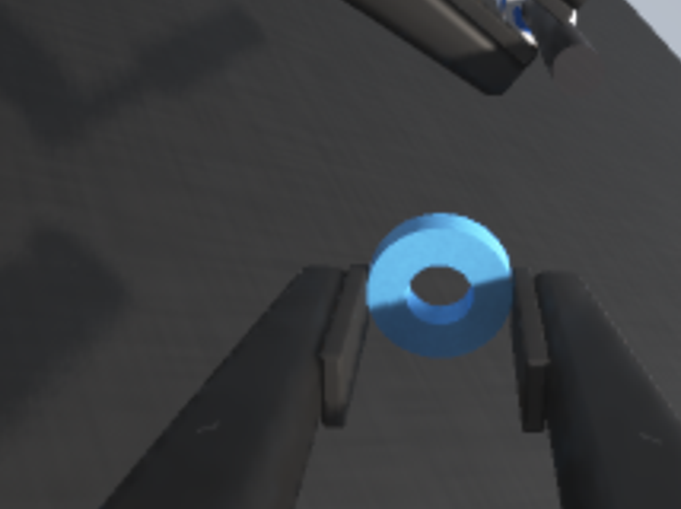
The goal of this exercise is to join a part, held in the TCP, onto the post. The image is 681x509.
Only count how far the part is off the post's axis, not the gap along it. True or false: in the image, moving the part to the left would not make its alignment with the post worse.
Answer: False
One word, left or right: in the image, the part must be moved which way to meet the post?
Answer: right
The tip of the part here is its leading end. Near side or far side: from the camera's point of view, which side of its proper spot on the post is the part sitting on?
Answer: Far side
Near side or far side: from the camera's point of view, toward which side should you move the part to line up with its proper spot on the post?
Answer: Near side
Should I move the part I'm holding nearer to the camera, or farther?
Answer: I should move it nearer.
